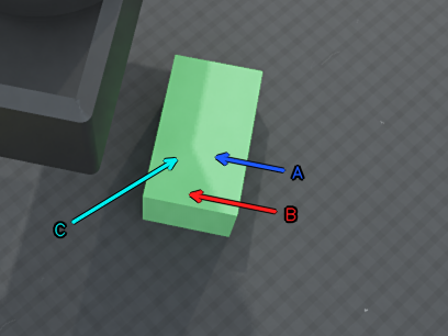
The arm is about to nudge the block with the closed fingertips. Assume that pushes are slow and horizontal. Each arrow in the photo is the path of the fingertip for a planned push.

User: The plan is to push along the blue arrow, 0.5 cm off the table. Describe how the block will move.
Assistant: It slides along with almost no turn.
